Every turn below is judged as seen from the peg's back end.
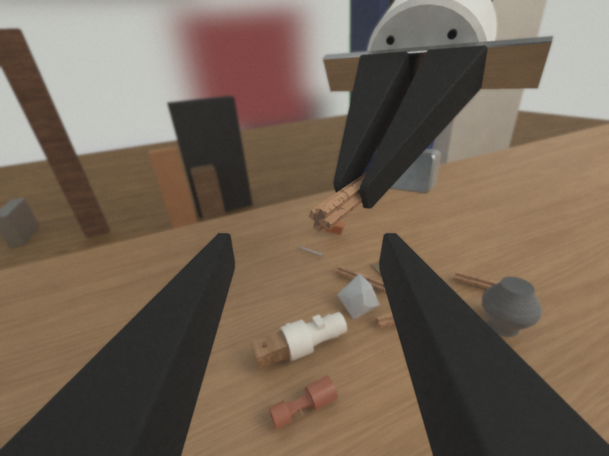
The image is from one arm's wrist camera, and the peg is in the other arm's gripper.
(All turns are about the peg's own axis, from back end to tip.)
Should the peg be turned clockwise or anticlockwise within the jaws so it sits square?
clockwise
